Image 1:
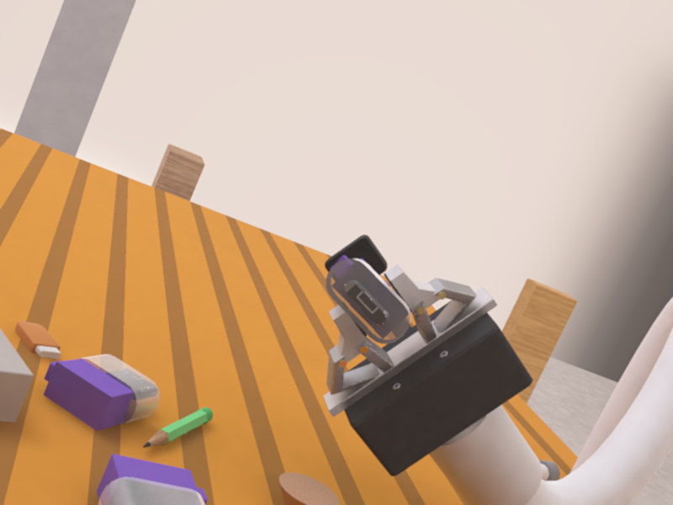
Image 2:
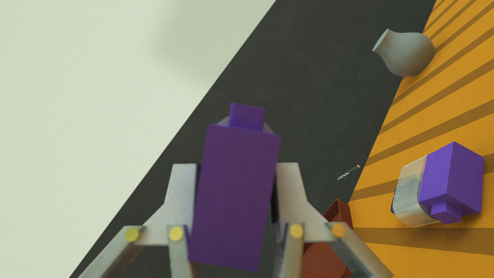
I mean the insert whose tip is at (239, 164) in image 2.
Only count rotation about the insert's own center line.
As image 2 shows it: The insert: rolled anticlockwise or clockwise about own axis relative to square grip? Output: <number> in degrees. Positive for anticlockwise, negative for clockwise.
-10
